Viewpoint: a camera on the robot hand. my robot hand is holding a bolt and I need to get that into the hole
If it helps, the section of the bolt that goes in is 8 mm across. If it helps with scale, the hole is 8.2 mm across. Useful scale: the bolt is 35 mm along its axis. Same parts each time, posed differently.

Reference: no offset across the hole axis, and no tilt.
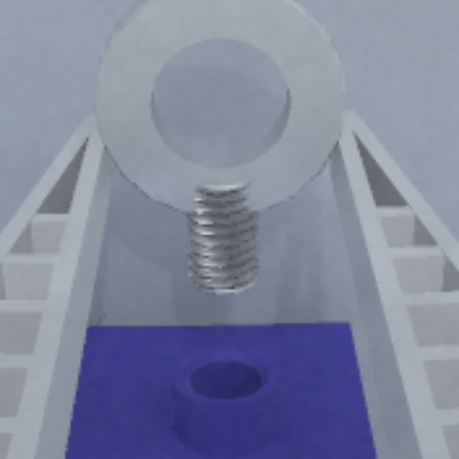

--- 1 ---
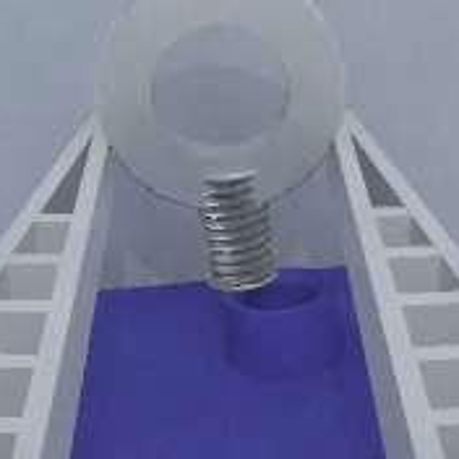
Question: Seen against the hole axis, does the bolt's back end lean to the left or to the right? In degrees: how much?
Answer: 0.0 deg
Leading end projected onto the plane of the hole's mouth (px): (242, 279)

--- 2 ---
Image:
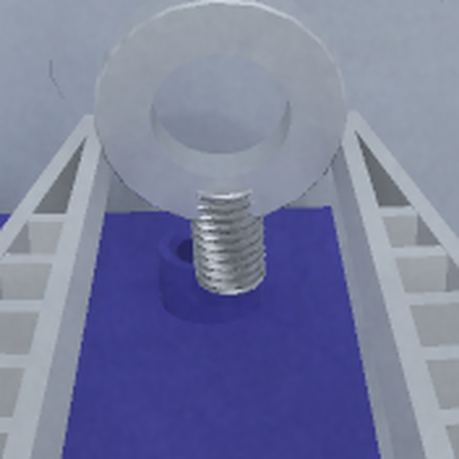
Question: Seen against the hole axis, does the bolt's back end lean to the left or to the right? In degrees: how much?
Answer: Left, 1.5 deg
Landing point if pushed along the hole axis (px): (230, 291)

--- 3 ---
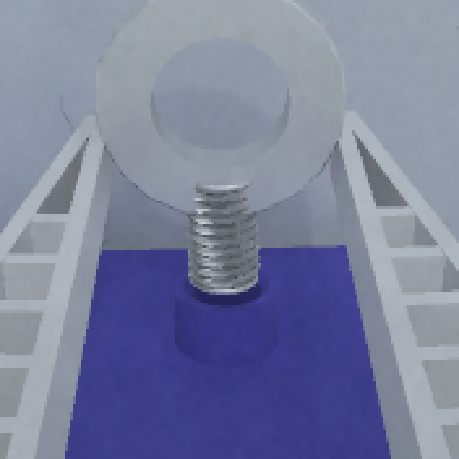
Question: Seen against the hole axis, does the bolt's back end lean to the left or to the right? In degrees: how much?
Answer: 0.0 deg
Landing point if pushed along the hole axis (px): (224, 314)

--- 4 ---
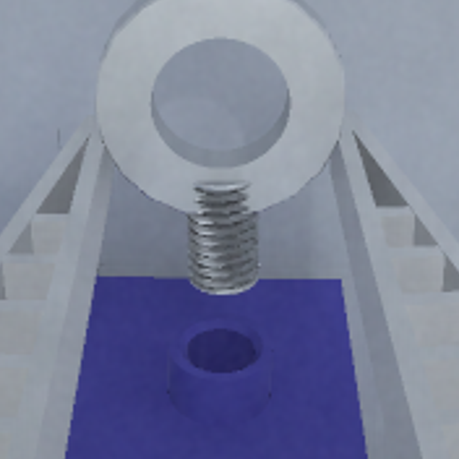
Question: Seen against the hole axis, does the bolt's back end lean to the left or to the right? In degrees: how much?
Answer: Left, 2.2 deg
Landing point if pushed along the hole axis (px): (221, 363)

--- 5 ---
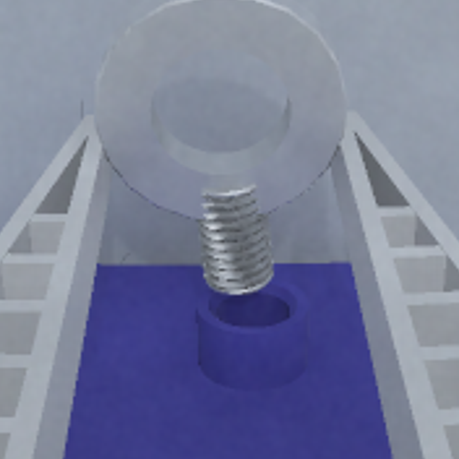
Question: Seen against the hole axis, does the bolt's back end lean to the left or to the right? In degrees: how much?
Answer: Left, 4.5 deg
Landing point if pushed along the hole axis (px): (239, 297)

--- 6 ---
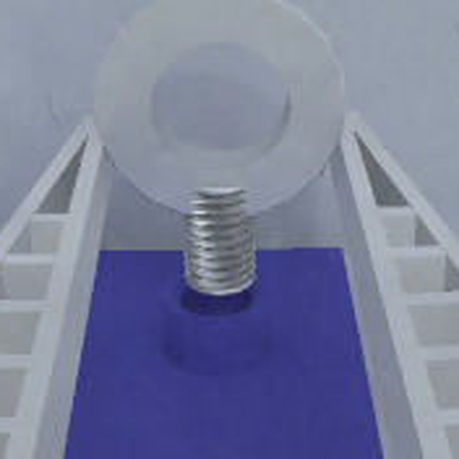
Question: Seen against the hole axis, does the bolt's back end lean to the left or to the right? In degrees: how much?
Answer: Right, 0.8 deg
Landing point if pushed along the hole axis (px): (220, 305)

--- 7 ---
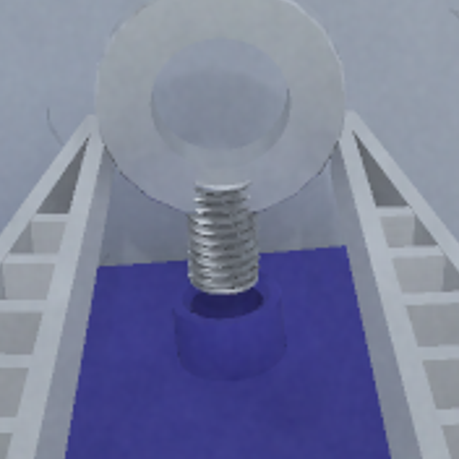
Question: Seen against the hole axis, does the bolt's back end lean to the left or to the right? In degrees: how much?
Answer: Right, 4.4 deg
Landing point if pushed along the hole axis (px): (226, 302)
